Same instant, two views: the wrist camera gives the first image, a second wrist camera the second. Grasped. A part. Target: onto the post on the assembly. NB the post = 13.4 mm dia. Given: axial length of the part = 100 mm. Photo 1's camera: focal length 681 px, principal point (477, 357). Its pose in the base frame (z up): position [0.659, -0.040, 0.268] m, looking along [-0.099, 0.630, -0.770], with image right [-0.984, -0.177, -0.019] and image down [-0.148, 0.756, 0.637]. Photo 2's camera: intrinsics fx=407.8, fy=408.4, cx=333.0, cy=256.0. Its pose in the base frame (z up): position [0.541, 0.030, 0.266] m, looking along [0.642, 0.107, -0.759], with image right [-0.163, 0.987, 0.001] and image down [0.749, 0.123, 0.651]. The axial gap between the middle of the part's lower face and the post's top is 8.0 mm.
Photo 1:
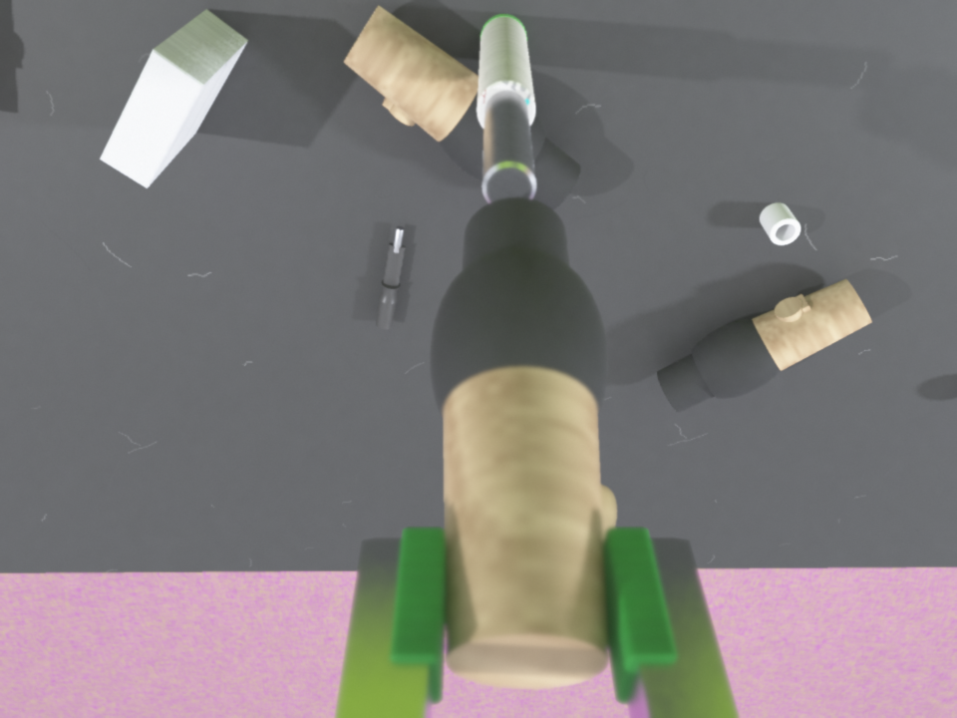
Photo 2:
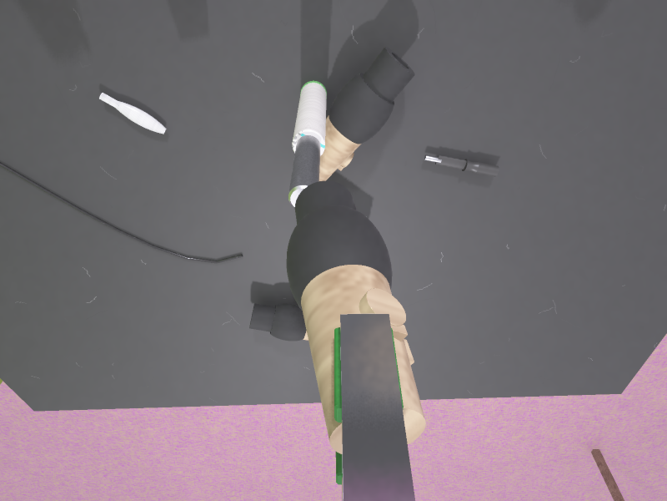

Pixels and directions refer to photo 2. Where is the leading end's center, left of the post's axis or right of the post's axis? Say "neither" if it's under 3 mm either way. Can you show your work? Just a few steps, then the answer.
Leading end at (324, 206), post at (303, 199)
Gap along the axis ≈ 8.0 mm
Pushed straight on, it lands at (324, 196)
Its miss has a component of 21.1 px right
Scale that way ≈ 2.26 px/mm
Offset = 21.1 / 2.26 = 9.3 mm
Final answer: Right

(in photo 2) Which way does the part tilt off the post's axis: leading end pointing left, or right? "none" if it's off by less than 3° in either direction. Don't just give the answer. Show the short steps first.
Leading end at (324, 206)
50 mm back along its center line: (343, 288)
If it were straight, that would be at (321, 289)
The difference has a component of 21.6 px right
At about 2.98 px/mm, that's 21.6 / 2.98 = 7.2 mm
Its rear end leans asin(7.2 / 50) = 8° that way, so its leading end points left
Final answer: Left

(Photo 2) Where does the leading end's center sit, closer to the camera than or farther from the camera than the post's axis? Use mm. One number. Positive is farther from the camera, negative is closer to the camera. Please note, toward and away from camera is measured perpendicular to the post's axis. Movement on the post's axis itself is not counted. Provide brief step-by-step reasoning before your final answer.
Photo 2: leading end at (324, 206), post at (303, 199)
Photo 1: leading end at (514, 239), post at (509, 189)
Let g be the gap along the axis, d the offset away from photo 2's camera, and s the offset to the right in photo 2
s ≈ 9.4 mm
In photo 2 it looks 1.9 mm out along the axis: 0.54 g + 0.84 d - 0.04 s = 1.9
In photo 1 it looks 0.9 mm across the axis (right is positive): -0.99 d - 0.16 s = 0.9
Solving: g = 8.0 mm, d = -2.4 mm
Final answer: -2.4

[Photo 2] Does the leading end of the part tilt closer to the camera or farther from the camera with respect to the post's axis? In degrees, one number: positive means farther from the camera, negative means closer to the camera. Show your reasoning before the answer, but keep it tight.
Leading end at (324, 206)
50 mm back along its center line: (343, 288)
If it were straight, that would be at (321, 289)
The difference has a component of 1.5 px closer to the camera
At about 2.12 px/mm, that's 1.5 / 2.12 = 0.7 mm
Its rear end leans asin(0.7 / 50) = 1° that way, so its leading end points farther from the camera
Final answer: 1
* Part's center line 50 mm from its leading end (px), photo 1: (519, 398)
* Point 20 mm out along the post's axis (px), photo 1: (510, 228)
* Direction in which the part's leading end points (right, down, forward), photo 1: [0.02, -0.74, 0.67]
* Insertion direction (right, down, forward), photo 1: [0.02, -0.64, 0.77]
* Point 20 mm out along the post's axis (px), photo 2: (300, 226)
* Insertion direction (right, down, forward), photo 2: [0.00, -0.65, 0.76]
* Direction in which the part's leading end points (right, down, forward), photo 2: [-0.15, -0.64, 0.75]
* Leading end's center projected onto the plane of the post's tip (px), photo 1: (514, 223)

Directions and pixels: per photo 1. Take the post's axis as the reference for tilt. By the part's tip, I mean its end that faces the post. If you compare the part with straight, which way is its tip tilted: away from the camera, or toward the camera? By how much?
Toward the camera, 8 degrees

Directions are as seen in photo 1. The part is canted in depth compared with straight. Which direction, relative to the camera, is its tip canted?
Toward the camera
